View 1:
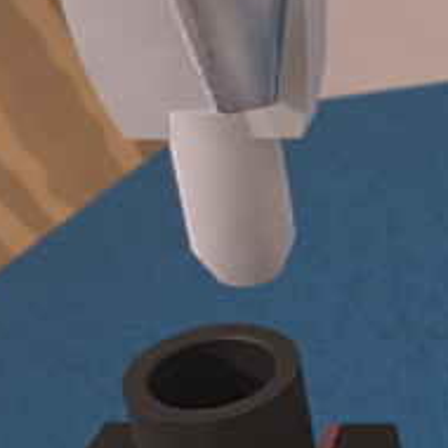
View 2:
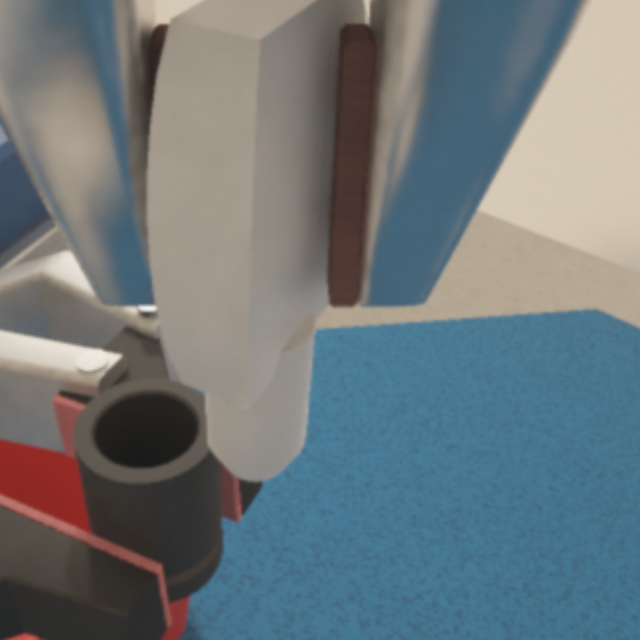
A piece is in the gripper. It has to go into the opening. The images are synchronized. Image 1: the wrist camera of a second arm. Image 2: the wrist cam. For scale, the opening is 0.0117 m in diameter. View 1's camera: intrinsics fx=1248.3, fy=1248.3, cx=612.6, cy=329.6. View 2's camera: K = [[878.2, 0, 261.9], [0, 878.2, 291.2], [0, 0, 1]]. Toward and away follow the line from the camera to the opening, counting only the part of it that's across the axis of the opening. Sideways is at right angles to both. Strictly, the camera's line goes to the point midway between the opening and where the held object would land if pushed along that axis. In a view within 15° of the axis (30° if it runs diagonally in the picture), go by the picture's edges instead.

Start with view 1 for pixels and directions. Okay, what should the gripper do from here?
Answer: Shift the piece 5 mm to the left and 13 mm nearer to the camera. Then slide it straight in.
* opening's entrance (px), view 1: (212,370)
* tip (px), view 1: (249,270)
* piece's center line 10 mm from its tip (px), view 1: (233,181)
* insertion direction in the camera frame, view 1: [0.01, 0.84, 0.55]
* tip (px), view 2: (255,456)
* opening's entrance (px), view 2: (146,427)
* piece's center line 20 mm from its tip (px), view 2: (260,309)
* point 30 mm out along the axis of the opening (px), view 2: (120,200)
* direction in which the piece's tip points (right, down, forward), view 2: [-0.03, 0.79, 0.61]
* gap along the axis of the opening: 3 mm
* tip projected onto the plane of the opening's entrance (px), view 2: (255,473)
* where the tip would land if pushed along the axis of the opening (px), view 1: (253,292)
